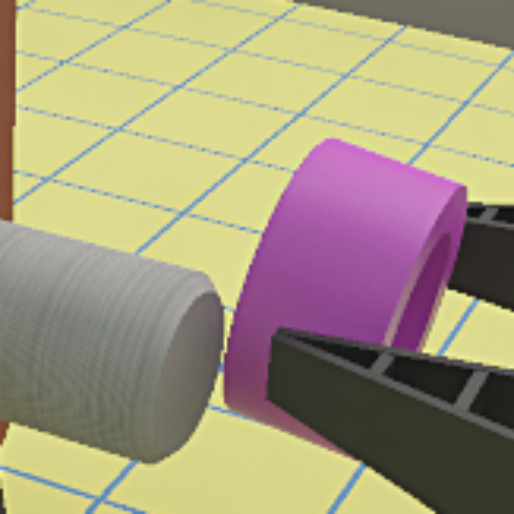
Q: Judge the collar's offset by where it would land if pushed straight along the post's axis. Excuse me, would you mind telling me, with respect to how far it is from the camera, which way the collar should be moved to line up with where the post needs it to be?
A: Nearer the camera
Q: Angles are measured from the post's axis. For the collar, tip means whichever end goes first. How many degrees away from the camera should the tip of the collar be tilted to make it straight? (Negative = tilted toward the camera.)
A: 4°
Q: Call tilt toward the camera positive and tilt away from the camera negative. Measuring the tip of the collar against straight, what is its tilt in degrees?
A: +4°
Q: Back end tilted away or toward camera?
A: away
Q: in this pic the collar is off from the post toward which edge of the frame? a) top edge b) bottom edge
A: a
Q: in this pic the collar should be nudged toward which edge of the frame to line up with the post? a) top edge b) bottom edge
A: b
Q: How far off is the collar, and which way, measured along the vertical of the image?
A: 15 mm toward the top
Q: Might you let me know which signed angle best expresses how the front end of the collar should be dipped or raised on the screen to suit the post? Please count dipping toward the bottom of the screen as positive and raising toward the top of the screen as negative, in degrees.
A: +6°
